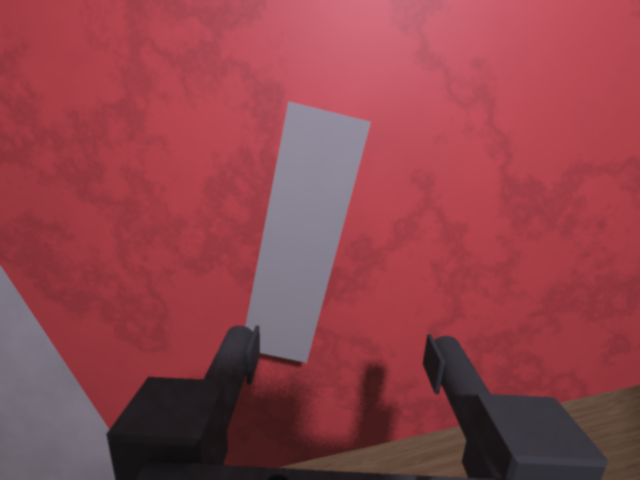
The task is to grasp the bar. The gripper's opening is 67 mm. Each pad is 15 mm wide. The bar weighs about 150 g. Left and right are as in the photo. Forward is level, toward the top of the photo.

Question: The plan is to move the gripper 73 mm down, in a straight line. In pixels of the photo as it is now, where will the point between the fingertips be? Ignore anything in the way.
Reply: (337, 273)

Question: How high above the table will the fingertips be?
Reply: 13 mm

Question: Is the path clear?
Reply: No.
